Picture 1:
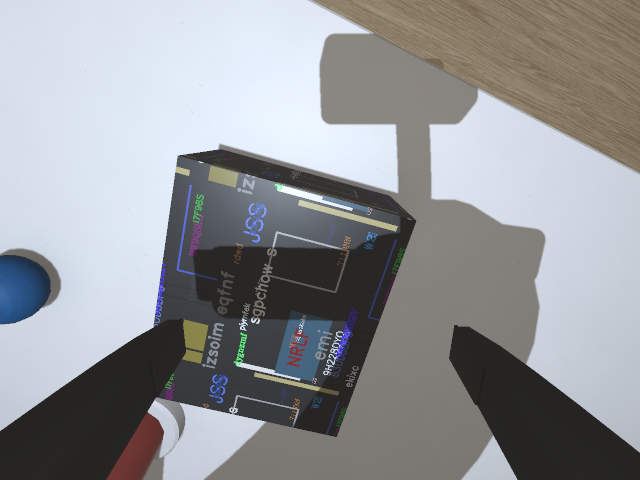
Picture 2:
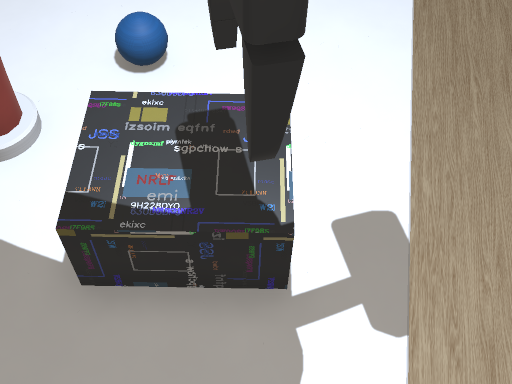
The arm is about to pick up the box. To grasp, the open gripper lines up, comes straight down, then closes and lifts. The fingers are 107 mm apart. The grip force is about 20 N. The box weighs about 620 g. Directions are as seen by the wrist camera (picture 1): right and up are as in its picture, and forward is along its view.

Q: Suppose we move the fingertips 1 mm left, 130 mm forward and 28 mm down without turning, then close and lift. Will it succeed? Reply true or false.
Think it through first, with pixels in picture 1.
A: Open fingertips: (249, 324) and (385, 327)
Their height above the table: 64 mm
Way in: a finger hits the box at (240, 352).
Answer: false

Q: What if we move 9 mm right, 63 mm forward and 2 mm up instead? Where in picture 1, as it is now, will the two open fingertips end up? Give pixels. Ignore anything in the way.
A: (243, 302) and (425, 306)

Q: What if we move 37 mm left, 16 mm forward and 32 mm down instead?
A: (115, 396) and (354, 401)

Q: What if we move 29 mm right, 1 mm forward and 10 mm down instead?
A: (258, 360) and (522, 366)

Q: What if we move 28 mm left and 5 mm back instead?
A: (106, 339) and (382, 345)
